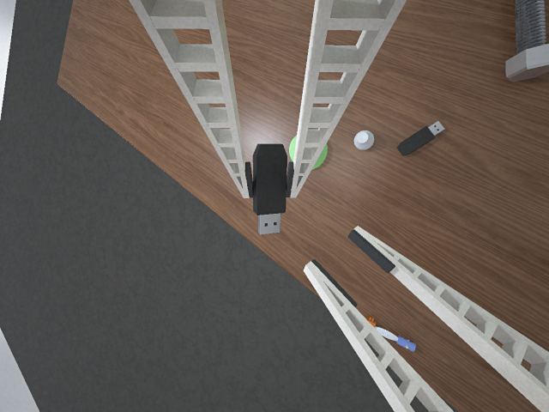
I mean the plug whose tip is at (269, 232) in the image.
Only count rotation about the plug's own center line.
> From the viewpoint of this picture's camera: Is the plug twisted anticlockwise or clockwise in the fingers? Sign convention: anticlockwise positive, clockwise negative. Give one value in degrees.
18

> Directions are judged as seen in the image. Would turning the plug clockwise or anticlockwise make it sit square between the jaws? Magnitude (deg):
Clockwise, 18°
